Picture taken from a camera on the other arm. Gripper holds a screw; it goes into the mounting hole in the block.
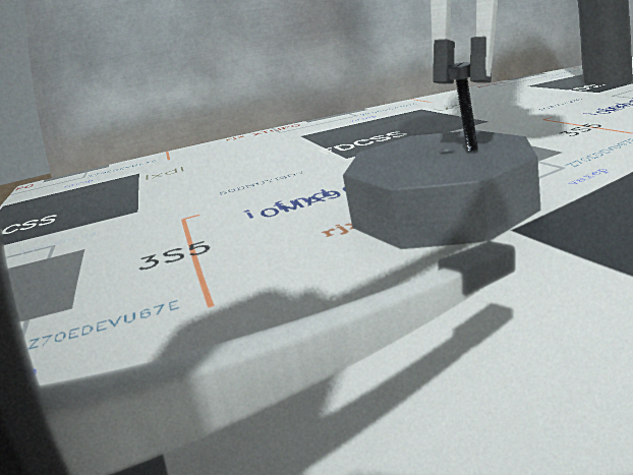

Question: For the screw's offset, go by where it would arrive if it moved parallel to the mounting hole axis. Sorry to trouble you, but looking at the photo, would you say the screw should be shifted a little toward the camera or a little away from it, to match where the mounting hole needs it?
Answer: away
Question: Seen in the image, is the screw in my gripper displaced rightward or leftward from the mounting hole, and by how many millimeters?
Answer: Rightward, 12.3 mm
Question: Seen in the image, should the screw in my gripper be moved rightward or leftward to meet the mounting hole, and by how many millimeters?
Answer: Leftward, 12.3 mm
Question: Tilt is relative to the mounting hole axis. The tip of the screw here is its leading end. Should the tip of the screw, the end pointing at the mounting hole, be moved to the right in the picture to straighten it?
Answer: No
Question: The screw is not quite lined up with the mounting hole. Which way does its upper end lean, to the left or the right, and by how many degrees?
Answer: To the left, 3°
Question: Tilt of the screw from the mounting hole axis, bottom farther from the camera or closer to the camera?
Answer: Farther
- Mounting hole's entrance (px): [446, 151]
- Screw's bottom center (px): [472, 149]
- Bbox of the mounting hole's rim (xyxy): [439, 149, 454, 153]
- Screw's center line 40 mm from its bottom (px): [459, 66]
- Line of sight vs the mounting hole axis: 75°
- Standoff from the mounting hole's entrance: 1.6 mm
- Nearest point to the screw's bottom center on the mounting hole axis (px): [446, 148]
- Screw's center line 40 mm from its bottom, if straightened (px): [464, 65]
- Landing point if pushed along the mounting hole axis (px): [472, 152]
